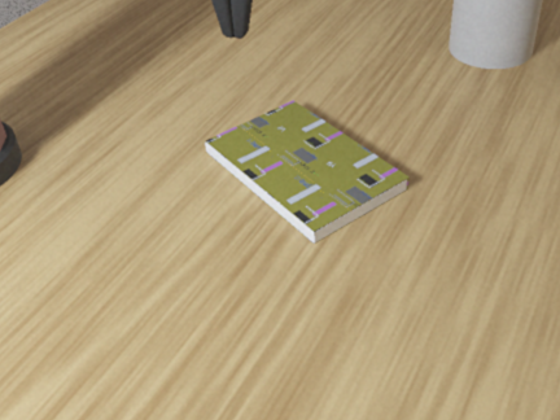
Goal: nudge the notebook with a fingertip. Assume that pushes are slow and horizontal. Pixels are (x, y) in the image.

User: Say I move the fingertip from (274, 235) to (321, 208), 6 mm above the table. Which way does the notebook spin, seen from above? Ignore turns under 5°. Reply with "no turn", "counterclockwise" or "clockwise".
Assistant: counterclockwise

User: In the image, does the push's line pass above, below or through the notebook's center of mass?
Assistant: Below it

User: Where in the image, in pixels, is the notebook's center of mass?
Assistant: (302, 164)

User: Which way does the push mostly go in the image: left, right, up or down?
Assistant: right
